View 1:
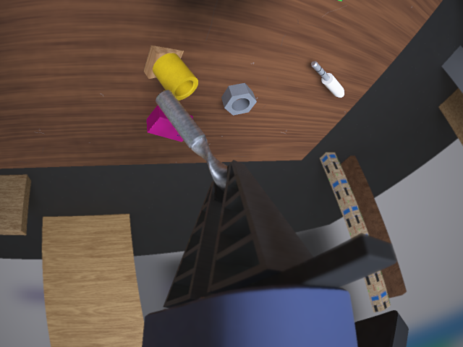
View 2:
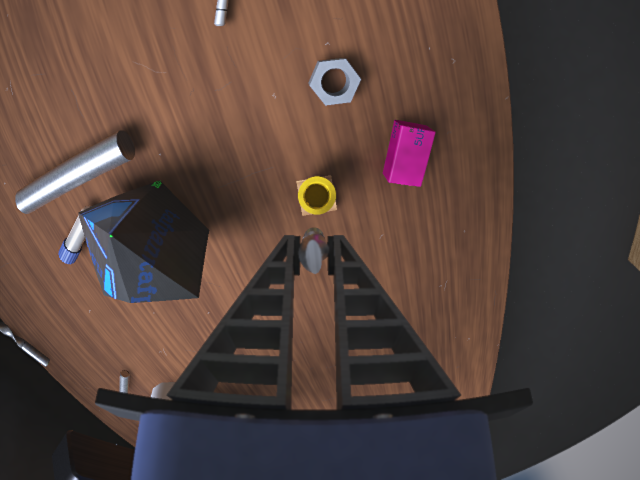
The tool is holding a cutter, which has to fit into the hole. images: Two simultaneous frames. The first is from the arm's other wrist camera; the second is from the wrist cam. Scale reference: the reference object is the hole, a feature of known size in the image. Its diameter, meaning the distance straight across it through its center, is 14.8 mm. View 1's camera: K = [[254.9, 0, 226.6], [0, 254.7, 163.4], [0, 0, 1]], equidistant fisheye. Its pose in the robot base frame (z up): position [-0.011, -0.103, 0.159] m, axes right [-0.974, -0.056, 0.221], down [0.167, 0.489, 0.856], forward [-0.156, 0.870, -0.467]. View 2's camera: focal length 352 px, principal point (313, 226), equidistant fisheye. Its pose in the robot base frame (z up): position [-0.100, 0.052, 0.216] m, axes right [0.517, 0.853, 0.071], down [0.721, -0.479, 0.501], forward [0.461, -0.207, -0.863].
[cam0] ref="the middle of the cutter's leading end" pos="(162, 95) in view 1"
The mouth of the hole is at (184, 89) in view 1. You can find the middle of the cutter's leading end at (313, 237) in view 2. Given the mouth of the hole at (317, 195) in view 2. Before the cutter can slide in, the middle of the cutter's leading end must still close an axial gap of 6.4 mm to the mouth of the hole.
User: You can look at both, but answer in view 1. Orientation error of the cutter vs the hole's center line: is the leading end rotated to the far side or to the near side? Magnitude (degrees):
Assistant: Near side, 2°
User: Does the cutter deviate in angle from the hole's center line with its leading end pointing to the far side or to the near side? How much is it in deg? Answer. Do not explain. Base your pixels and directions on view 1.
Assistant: Near side, 2°
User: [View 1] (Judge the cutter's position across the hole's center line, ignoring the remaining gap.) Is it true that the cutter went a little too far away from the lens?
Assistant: No
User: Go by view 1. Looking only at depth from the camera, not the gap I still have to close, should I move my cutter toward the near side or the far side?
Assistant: Toward the far side.
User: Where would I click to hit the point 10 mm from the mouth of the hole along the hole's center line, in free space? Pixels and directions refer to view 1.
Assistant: (192, 99)
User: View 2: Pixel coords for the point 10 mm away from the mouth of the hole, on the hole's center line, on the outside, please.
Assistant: (317, 195)
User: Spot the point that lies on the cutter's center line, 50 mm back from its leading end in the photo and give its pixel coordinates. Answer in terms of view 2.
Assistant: (313, 246)
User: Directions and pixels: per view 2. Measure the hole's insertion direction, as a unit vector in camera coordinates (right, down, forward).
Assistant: [0.00, -0.09, 1.00]
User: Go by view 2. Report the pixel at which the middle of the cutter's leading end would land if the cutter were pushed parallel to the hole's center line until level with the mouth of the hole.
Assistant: (313, 236)
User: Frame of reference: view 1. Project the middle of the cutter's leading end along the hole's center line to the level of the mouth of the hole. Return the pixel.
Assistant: (158, 88)
